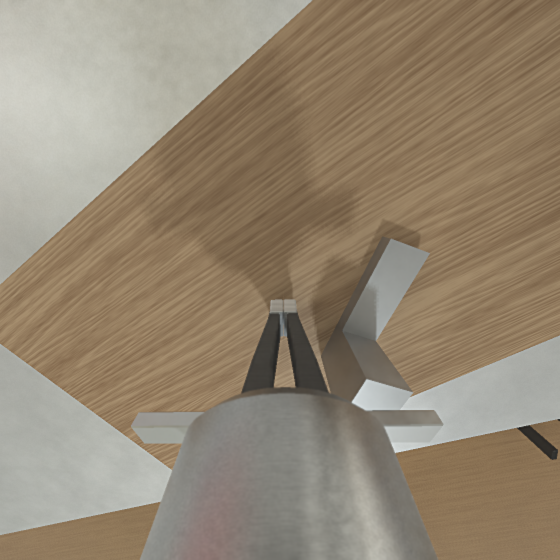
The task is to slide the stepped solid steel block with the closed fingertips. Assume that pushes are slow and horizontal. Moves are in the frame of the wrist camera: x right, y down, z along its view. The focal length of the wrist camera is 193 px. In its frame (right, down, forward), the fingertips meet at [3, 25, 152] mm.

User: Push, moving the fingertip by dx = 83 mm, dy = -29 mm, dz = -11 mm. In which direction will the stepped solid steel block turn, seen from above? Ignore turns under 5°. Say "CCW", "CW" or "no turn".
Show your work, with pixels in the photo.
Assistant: The push goes from [283, 311] to [396, 275].
In the photo, it goes mostly right.
The center of mass is at [363, 346]. Projected to the push's height, it's at [355, 333].
The push's line passes above the center of mass.
Pushing right, above the center of mass, turns it clockwise.
Answer: CW
